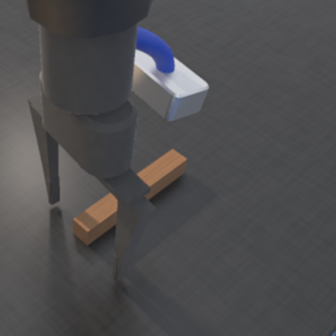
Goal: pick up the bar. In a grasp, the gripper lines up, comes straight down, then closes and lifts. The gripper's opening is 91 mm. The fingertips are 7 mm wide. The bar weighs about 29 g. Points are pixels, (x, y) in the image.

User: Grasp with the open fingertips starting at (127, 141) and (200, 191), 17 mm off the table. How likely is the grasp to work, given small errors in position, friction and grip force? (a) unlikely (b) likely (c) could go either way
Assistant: b
